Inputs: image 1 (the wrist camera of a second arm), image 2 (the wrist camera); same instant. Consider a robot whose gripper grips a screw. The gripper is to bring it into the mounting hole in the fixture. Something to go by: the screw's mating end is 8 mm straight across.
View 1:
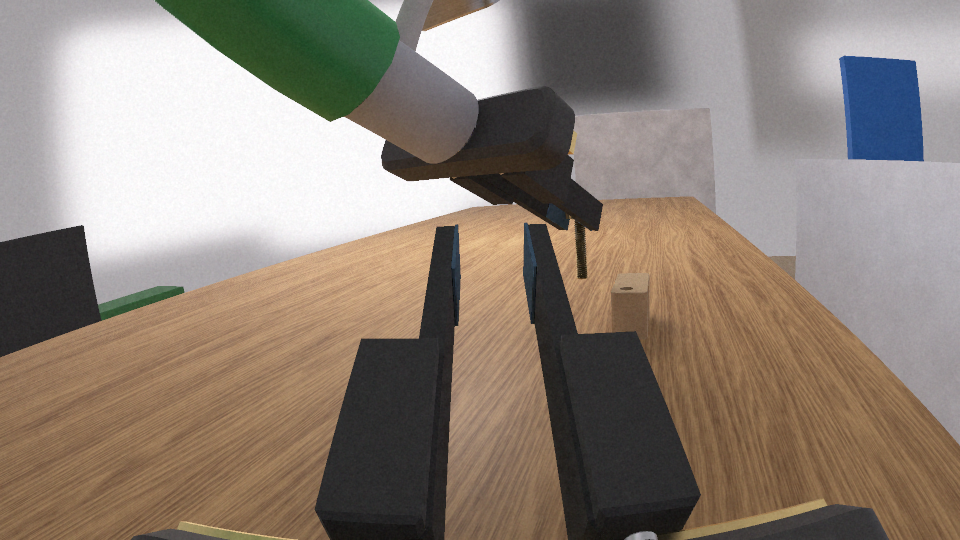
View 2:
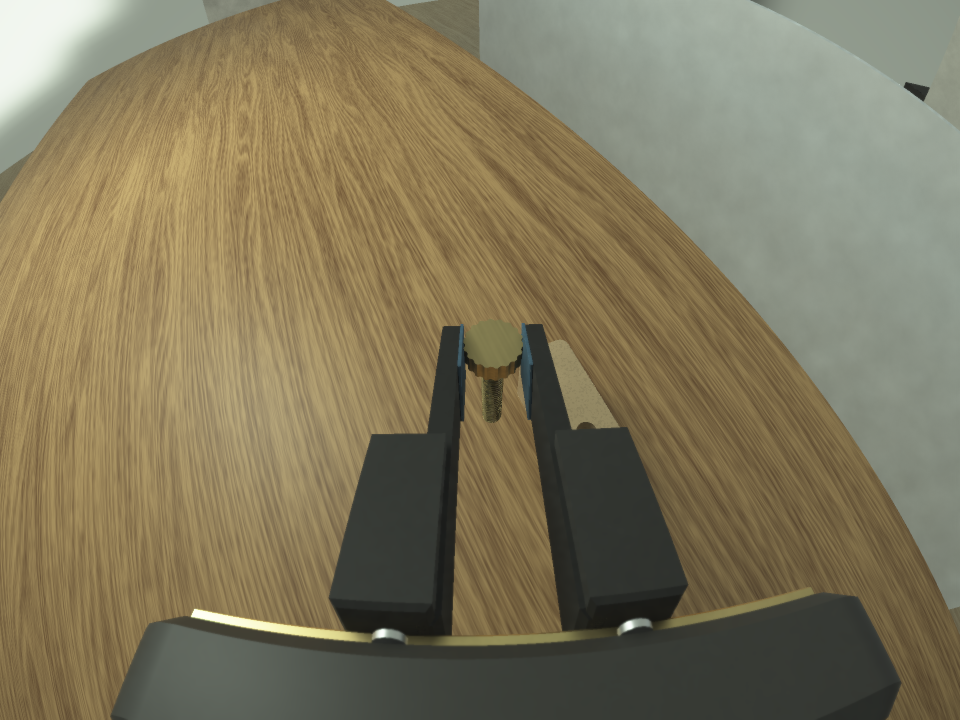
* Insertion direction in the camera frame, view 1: [0.09, 0.98, 0.19]
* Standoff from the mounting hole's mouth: 2 mm
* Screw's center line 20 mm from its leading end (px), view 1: (580, 250)
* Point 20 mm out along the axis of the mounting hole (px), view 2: (596, 408)
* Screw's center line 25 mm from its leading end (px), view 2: (492, 383)
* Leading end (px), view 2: (491, 414)
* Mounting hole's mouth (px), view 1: (626, 288)
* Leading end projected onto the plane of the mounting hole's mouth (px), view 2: (491, 417)
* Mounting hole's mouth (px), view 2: (586, 431)
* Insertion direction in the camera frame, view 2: [0.01, 0.55, 0.84]
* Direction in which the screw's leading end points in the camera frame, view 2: [0.00, 0.54, 0.84]
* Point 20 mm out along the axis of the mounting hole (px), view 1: (625, 258)

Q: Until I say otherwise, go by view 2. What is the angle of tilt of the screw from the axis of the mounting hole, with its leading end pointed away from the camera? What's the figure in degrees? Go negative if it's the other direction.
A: 0.3

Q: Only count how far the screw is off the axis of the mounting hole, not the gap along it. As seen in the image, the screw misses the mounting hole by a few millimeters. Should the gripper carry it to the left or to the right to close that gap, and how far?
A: To the right, 39 mm
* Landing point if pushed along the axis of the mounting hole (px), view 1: (582, 281)
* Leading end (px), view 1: (582, 278)

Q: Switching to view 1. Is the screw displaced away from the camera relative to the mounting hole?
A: Yes

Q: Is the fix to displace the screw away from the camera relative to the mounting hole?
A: No
